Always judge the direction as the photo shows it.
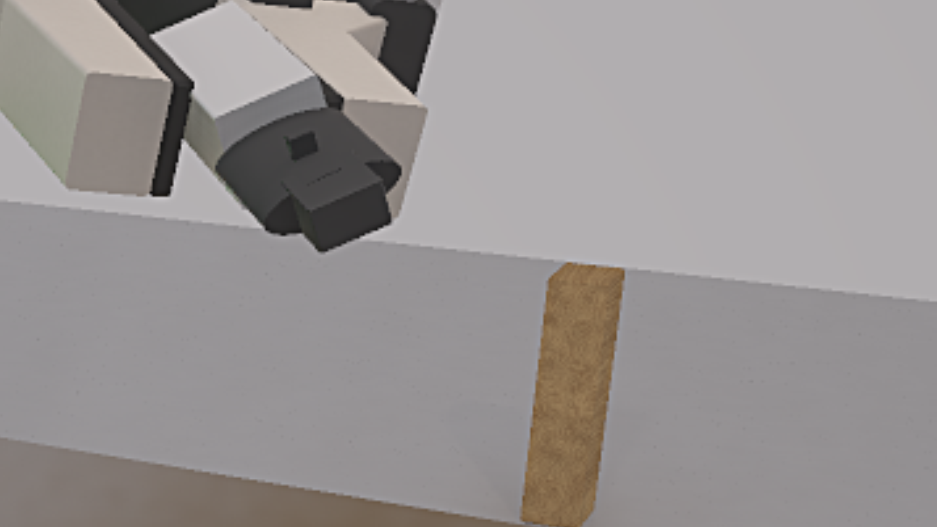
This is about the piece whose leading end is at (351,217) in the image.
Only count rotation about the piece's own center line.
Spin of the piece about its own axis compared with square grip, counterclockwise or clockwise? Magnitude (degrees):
30° counterclockwise

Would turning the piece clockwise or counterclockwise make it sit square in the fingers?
Clockwise
